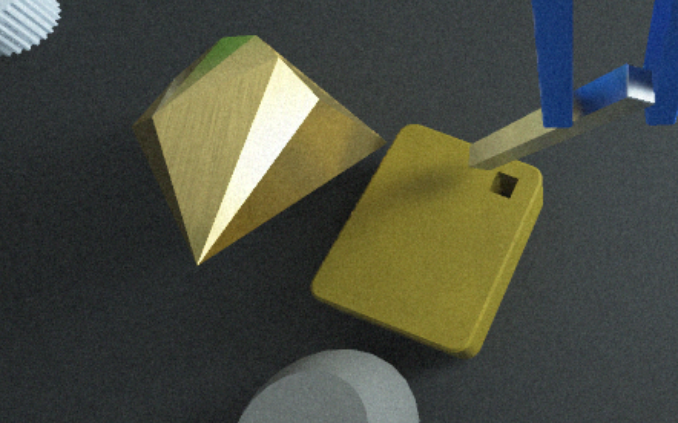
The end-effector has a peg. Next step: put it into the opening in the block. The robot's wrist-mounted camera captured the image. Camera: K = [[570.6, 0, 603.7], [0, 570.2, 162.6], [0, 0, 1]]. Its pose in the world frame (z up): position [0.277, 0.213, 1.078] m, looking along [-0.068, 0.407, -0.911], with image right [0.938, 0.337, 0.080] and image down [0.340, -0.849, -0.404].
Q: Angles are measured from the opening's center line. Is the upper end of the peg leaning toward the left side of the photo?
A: No

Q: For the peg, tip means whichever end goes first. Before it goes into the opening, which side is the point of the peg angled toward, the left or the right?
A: It's angled toward the left.

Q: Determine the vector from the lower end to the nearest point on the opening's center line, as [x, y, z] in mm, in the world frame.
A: [8.9, -3.0, 0.0]

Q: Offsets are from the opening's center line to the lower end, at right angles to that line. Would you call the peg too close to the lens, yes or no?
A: No

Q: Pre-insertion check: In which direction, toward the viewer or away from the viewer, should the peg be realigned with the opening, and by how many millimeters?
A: Toward the viewer, 8 mm

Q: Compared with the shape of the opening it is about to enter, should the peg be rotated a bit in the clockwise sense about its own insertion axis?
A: Yes

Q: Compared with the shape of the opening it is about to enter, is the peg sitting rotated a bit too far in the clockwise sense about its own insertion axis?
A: No

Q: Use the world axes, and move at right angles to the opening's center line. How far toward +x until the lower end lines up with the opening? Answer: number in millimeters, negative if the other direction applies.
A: 9

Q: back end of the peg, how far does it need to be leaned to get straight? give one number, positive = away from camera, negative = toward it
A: +20°

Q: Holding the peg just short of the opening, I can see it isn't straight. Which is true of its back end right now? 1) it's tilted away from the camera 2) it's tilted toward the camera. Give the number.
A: 2

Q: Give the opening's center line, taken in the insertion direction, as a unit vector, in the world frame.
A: [0.00, 0.00, -1.00]
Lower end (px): (479, 158)
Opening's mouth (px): (503, 184)
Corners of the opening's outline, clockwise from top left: (497, 171), (518, 178), (509, 198), (488, 190)
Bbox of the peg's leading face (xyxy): [468, 145, 490, 170]
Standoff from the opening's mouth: 8 mm
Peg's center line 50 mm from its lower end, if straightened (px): (454, 70)
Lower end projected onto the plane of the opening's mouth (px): (482, 167)
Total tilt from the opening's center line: 32 deg
